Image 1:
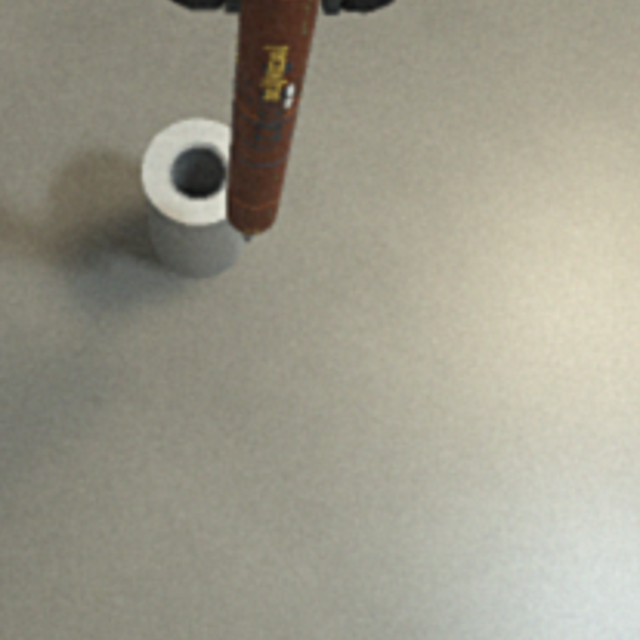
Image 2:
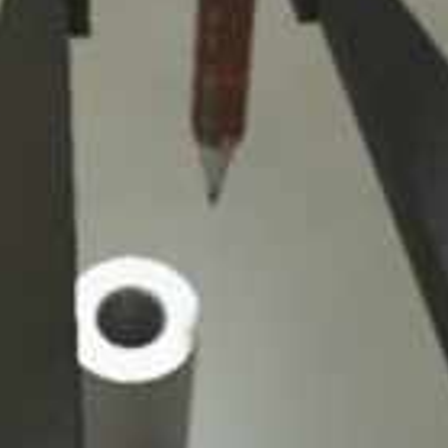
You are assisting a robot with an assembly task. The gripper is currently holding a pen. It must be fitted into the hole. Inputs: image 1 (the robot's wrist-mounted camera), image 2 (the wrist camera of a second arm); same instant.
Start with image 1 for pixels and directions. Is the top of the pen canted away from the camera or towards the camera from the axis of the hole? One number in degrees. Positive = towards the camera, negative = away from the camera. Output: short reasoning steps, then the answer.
Lower end at (247, 239)
50 mm back along its center line: (259, 152)
If it were straight, that would be at (257, 156)
The difference has a component of 3.8 px away from the camera
At about 5.56 px/mm, that's 3.8 / 5.56 = 0.7 mm
Its top leans asin(0.7 / 50) = 1° that way, so its lower end points towards the camera
Answer: -1
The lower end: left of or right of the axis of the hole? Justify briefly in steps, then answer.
Lower end at (247, 239), hole at (198, 171)
Gap along the axis ≈ 11.4 mm
Pushed straight in, it lands at (245, 254)
Its miss has a component of 51.4 px right
Scale that way ≈ 4.58 px/mm
Offset = 51.4 / 4.58 = 11.2 mm
Answer: Right
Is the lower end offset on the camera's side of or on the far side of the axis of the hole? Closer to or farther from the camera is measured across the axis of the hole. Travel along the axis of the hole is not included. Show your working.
Image 1: lower end at (247, 239), hole at (198, 171)
Image 2: lower end at (212, 204), hole at (131, 316)
Let g be the gap along the axis, d the offset away from image 1's camera, and s the offset to the right in image 1
s ≈ 11.2 mm
In image 1 it looks -14.3 mm out along the axis: 0.34 g + 0.94 d - 0.06 s = -14.3
In image 2 it looks 19.9 mm out along the axis: 0.6 g - 0.24 d + 0.76 s = 19.9
Solving: g = 11.5 mm, d = -18.7 mm
Answer: Camera's side
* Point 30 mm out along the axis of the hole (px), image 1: (197, 120)
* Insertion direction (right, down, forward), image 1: [0.01, 0.24, 0.97]
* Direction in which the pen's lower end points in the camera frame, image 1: [0.00, 0.25, 0.97]
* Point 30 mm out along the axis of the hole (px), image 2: (136, 200)
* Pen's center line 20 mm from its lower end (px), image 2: (217, 126)
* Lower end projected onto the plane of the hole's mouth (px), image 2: (209, 245)
